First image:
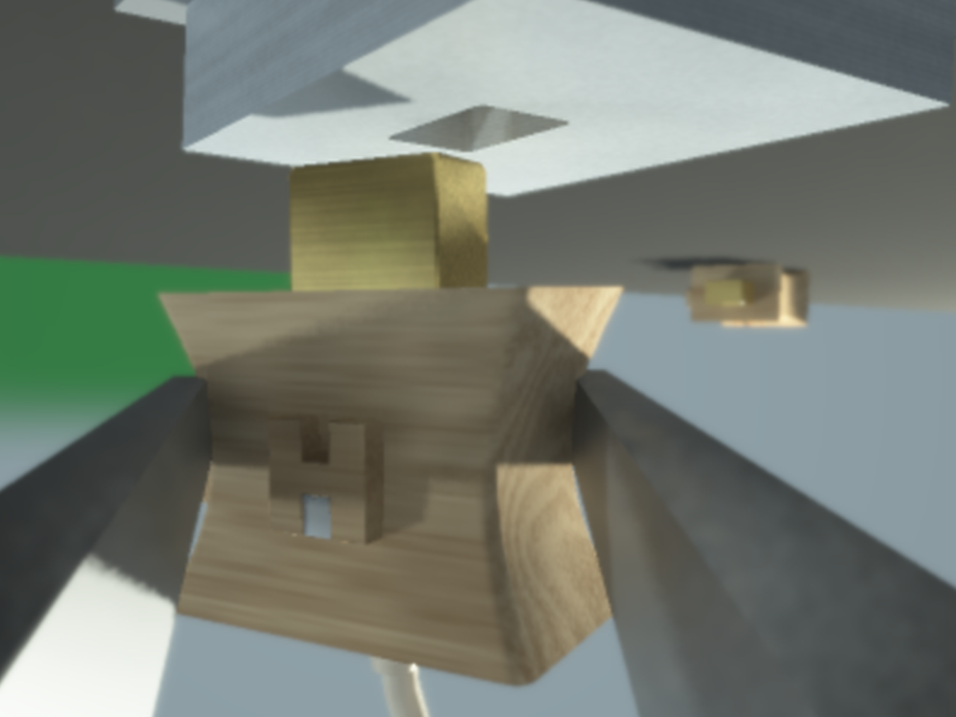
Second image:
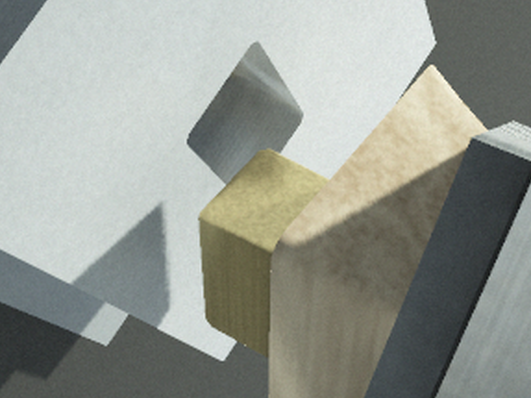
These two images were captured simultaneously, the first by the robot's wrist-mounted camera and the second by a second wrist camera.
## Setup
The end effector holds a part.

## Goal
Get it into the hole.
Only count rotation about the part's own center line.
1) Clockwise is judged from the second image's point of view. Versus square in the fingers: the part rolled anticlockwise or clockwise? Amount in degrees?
32° anticlockwise
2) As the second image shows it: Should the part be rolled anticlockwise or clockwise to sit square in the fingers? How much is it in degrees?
32° clockwise
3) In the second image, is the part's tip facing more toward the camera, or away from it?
away
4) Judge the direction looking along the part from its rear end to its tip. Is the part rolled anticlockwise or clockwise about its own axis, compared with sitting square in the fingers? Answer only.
anticlockwise
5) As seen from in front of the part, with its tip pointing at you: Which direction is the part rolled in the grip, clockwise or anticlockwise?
clockwise
